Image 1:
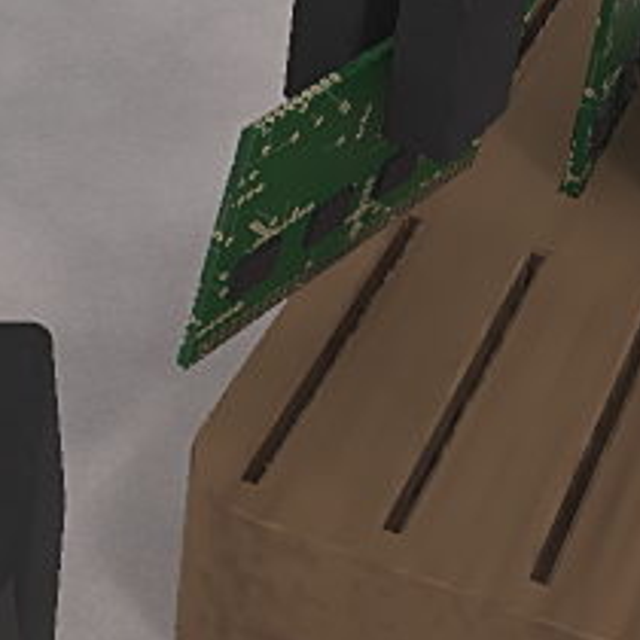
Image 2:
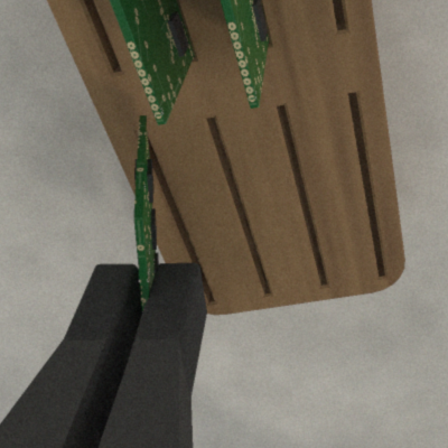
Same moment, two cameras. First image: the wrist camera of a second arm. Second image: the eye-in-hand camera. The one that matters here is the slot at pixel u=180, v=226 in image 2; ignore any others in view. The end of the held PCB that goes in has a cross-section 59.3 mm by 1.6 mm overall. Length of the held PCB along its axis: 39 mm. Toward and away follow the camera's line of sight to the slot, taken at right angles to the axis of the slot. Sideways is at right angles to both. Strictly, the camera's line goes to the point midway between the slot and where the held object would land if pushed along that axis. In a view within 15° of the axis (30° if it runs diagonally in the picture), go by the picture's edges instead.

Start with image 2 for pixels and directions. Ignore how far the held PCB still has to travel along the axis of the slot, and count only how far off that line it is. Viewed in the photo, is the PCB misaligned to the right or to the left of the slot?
Left
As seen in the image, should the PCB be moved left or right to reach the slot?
Right
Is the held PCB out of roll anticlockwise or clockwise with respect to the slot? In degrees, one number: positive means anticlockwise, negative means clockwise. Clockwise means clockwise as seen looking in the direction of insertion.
-17
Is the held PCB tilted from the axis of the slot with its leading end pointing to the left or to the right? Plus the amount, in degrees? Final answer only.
11 degrees left
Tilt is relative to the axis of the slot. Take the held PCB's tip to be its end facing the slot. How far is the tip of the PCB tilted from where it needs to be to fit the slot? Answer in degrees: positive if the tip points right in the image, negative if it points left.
-11°
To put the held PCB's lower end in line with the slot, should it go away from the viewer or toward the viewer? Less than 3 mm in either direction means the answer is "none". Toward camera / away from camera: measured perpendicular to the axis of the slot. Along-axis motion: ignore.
away
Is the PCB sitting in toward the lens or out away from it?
in
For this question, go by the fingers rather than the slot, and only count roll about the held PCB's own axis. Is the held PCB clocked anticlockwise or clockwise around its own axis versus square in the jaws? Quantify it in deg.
7 degrees clockwise
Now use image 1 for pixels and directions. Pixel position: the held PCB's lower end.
(333, 258)
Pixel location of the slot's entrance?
(339, 334)
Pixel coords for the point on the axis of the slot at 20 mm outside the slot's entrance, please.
(357, 205)
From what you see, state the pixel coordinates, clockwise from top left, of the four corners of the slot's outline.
(407, 213), (421, 217), (258, 477), (242, 472)
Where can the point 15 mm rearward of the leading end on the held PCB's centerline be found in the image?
(362, 174)
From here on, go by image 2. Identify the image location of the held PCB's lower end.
(150, 216)
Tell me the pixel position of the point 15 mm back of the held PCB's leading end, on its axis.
(149, 254)
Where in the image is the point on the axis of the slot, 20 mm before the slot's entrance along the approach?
(166, 275)
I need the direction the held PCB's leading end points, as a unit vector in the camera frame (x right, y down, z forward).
[-0.21, -0.63, 0.75]
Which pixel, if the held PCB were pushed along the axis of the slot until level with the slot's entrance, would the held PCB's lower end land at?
(154, 205)
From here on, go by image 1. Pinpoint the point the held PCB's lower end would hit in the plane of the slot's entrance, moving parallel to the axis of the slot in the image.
(329, 288)
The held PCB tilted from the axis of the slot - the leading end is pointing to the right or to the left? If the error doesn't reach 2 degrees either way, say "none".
left
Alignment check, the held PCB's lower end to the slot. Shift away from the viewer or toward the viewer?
toward
